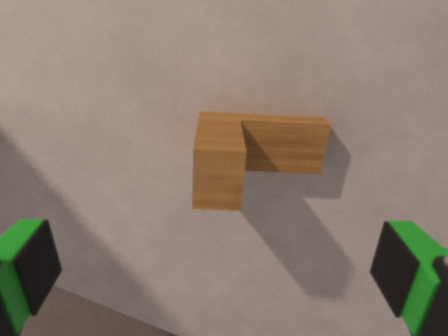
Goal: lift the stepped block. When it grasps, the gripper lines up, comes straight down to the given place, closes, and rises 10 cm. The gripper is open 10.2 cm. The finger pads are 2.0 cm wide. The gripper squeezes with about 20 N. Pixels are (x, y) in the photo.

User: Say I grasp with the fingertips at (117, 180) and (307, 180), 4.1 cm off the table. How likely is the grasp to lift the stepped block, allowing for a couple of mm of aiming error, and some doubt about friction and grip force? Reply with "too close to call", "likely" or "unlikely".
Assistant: likely
